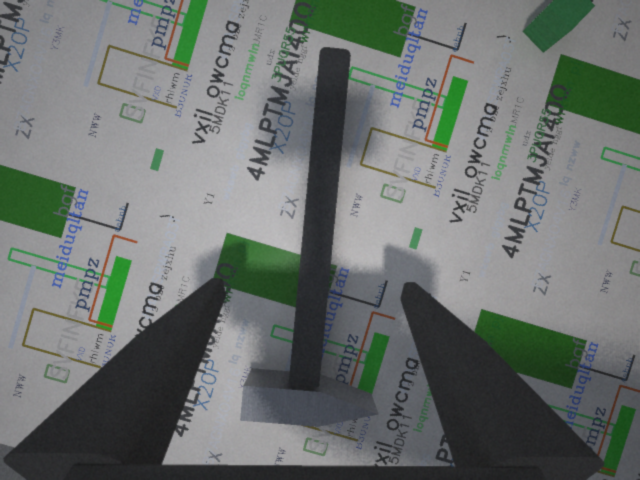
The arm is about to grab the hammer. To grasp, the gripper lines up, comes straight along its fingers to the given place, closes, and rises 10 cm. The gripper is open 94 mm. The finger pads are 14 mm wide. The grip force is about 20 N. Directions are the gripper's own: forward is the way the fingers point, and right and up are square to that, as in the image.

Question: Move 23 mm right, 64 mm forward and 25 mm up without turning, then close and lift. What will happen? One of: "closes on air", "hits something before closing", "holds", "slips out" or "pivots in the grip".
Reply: pivots in the grip

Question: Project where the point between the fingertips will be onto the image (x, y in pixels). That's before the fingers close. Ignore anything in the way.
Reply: (348, 198)

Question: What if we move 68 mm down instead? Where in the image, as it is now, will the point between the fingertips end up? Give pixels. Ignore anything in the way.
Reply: (312, 367)

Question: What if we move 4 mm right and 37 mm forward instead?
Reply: (320, 250)
